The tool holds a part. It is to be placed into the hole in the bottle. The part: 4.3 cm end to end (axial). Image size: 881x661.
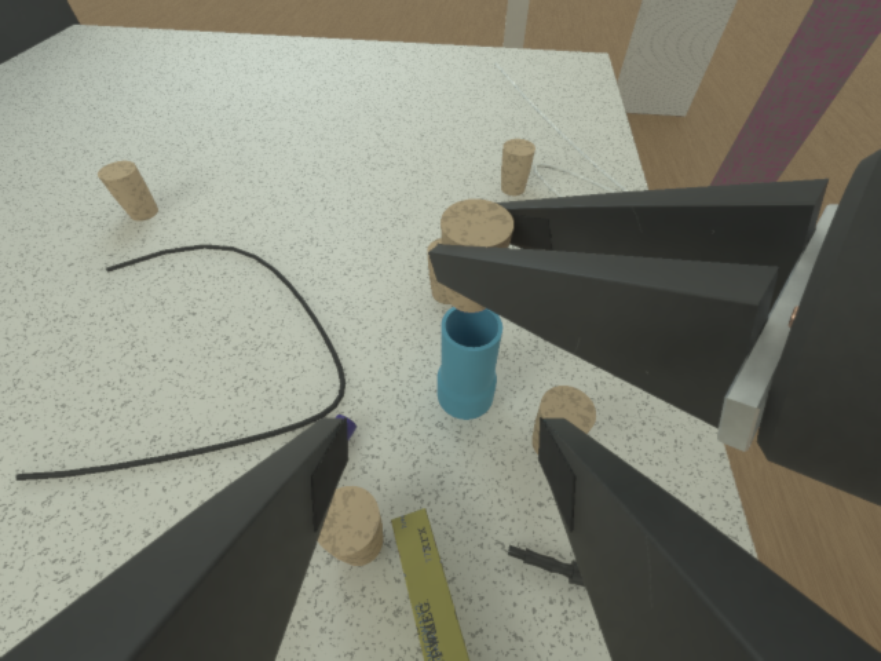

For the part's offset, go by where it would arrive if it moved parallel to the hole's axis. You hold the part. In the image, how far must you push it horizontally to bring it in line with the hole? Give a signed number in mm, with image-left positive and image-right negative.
-2.1 mm
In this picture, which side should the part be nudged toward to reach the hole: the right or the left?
It should be nudged toward the right.
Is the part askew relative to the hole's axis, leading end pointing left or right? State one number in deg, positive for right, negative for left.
0
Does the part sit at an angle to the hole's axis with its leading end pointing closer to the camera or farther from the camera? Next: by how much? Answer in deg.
farther, 2 deg
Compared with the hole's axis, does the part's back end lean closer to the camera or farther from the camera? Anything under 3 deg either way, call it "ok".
ok
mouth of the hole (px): [471, 325]
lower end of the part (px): [470, 293]
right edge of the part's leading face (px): [495, 295]
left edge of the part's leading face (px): [446, 290]
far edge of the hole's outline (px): [473, 305]
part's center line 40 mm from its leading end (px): [476, 228]
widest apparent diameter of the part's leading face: 49 px
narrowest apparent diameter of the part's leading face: 37 px
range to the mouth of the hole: 22.4 cm
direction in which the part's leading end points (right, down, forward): [-0.01, 0.60, 0.80]
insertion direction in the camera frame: [-0.01, 0.62, 0.78]
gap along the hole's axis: 0.0236 m
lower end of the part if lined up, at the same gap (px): [474, 295]
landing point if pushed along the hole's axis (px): [468, 323]
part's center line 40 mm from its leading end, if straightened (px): [476, 226]
